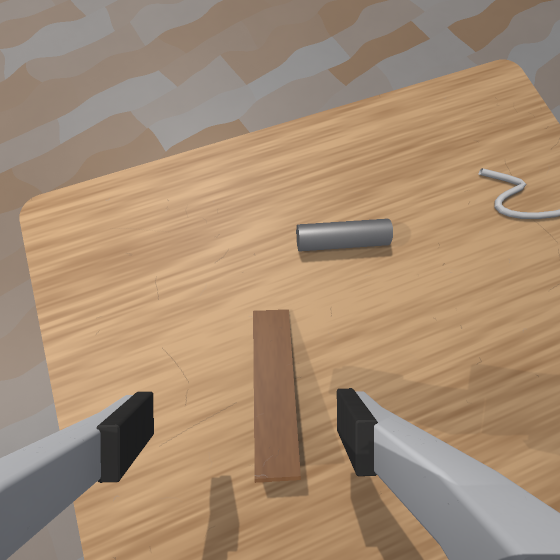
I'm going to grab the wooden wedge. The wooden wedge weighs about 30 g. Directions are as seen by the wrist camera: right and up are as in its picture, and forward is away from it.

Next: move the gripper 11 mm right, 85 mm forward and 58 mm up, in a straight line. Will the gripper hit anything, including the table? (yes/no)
no

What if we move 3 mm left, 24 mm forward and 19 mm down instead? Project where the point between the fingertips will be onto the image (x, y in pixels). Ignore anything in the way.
(245, 429)

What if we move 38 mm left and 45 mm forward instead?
(184, 377)

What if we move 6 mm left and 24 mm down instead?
(231, 471)

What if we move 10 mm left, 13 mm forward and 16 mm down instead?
(226, 436)
